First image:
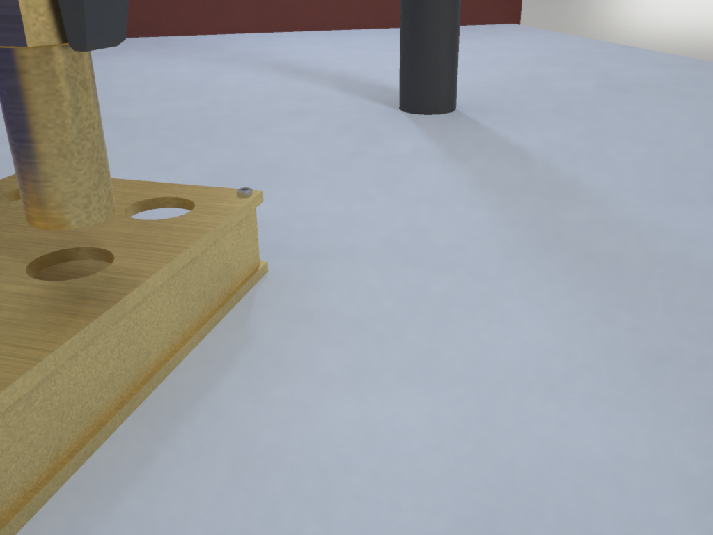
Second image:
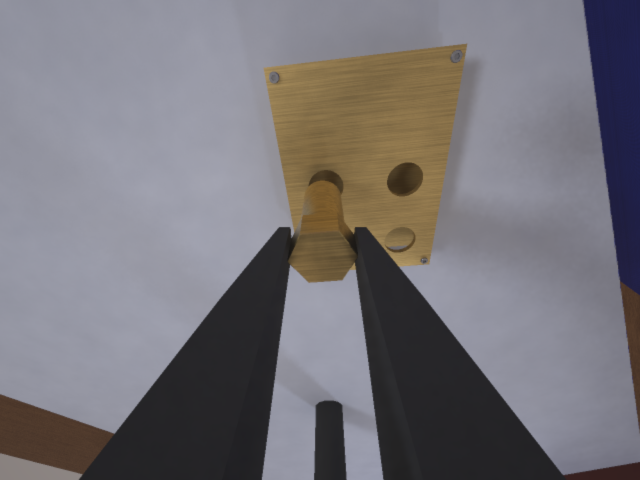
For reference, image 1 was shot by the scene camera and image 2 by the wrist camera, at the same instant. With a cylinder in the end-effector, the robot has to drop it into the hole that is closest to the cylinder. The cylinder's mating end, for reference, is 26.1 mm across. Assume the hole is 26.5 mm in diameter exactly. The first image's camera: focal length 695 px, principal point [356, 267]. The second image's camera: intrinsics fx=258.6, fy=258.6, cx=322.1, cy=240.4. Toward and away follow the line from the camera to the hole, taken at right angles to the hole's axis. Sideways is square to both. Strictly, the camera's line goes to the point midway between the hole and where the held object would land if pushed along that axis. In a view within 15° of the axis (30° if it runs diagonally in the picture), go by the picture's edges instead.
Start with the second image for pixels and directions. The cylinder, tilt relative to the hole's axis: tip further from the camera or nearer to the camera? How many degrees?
0°
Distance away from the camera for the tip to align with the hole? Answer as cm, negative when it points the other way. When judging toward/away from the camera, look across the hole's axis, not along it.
-0.2
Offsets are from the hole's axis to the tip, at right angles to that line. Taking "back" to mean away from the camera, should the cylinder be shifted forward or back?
forward
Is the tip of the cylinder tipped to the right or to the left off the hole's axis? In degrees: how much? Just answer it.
0°
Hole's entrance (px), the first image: [70, 263]
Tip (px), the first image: [71, 214]
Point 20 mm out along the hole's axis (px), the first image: [59, 203]
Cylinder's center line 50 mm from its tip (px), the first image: [40, 45]
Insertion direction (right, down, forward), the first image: [0.01, 0.91, 0.41]
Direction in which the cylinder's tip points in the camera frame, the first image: [0.01, 0.91, 0.41]
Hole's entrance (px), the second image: [326, 187]
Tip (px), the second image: [322, 198]
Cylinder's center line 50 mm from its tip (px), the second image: [322, 237]
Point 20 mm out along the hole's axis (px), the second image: [326, 198]
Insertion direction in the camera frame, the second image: [0.00, -0.56, 0.83]
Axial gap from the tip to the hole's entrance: 1.6 cm
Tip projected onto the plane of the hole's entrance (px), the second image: [322, 189]
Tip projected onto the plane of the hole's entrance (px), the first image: [80, 262]
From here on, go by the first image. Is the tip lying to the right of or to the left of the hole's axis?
Right
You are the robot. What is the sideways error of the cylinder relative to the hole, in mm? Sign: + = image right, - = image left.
+3 mm
